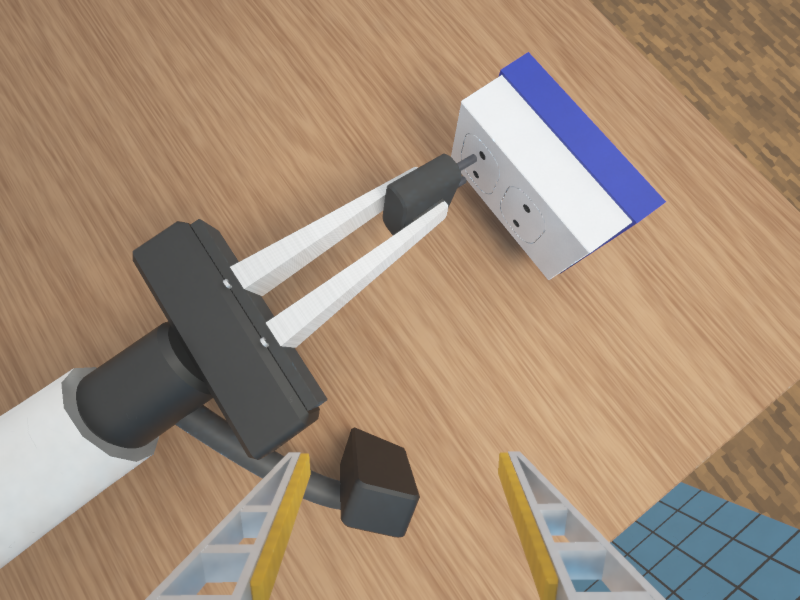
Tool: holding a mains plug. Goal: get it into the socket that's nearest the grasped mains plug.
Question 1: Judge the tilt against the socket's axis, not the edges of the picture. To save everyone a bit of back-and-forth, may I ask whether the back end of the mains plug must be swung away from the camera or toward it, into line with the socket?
Away
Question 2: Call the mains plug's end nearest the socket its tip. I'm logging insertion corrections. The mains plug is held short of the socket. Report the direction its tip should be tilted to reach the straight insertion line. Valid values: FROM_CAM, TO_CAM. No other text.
TO_CAM
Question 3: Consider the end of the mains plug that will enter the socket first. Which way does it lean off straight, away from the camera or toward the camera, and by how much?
Away from the camera, 9°
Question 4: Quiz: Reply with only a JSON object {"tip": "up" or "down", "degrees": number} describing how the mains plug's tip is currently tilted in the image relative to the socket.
{"tip": "down", "degrees": 3}
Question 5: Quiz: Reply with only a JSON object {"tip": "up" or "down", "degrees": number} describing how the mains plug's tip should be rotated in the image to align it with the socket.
{"tip": "up", "degrees": 3}
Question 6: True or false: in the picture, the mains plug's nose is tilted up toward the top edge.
False
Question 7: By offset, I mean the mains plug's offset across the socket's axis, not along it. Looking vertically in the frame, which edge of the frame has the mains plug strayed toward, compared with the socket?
The top edge
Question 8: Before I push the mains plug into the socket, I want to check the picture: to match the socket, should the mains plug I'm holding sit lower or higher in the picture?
lower
